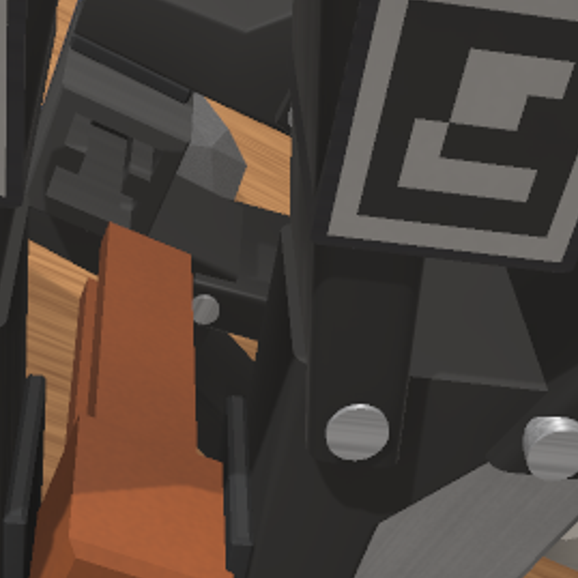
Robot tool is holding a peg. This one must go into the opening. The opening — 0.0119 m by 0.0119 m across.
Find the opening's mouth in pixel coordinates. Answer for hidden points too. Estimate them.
(103, 173)

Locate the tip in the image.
(134, 273)

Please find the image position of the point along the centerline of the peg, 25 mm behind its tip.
(130, 387)

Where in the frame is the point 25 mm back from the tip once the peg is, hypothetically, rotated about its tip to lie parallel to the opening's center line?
(121, 405)

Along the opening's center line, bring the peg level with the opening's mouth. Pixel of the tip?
(143, 192)

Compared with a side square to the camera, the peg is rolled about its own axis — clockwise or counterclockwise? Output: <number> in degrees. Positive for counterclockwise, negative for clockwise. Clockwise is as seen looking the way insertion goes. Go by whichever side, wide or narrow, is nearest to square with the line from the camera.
-19

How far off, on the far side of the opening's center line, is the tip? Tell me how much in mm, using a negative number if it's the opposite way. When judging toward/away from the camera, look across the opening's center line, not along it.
+2

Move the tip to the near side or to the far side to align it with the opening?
near side

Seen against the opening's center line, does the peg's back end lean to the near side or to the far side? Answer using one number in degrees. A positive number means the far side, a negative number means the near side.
-6

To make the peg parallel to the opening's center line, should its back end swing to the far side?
yes

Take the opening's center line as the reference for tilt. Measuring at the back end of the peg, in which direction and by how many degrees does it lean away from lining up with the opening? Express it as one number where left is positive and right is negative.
-2°

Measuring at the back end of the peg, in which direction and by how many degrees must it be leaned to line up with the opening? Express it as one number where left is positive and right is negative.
+2°
